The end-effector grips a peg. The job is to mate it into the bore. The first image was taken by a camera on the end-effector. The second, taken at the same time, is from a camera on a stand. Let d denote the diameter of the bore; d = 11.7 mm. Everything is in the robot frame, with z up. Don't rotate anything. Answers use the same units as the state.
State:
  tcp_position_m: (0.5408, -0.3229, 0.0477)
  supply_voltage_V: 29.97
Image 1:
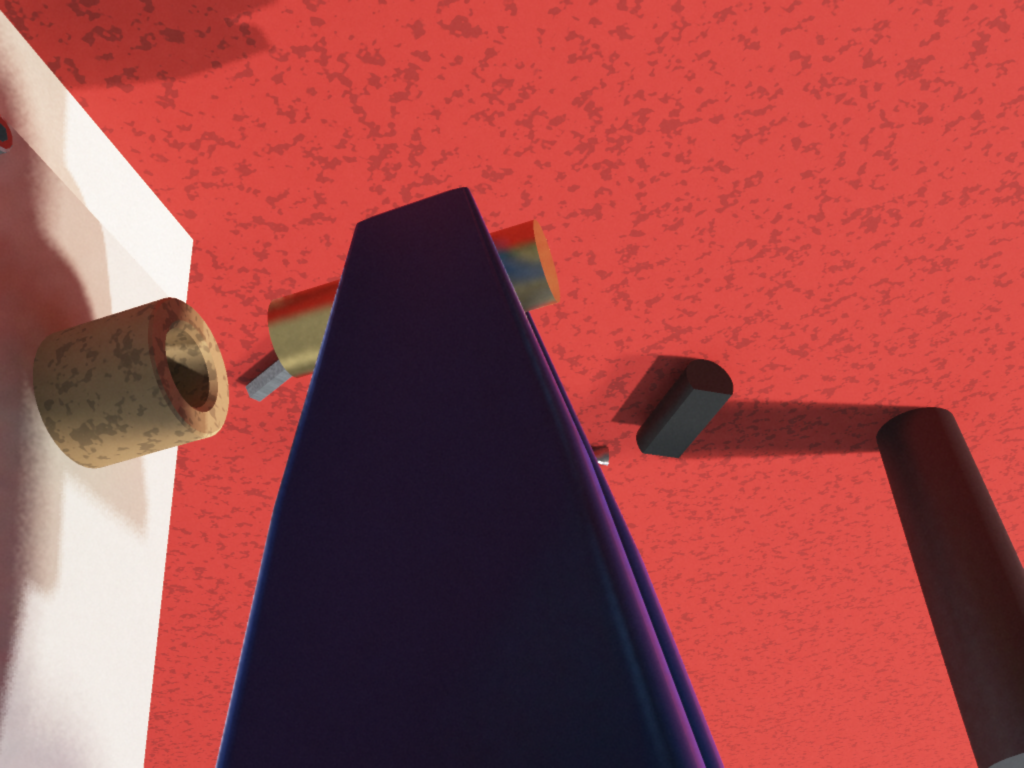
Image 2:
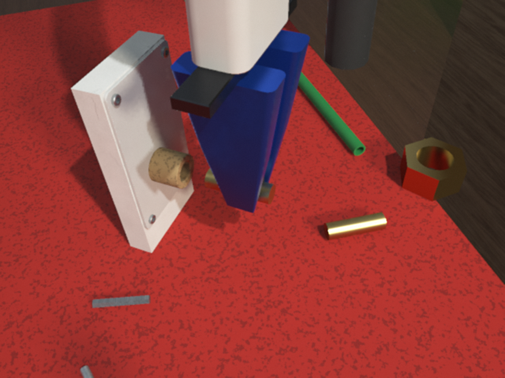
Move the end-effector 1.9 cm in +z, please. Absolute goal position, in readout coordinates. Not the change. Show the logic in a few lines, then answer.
Now at (0.5408, -0.3229, 0.0477)
Move by (0.0000, 0.0000, 0.0190)
x: 0.5408 + 0.0000 = 0.5408
y: -0.3229 + 0.0000 = -0.3229
z: 0.0477 + 0.0190 = 0.0667
Final answer: (0.5408, -0.3229, 0.0667)
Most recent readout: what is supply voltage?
29.97 V
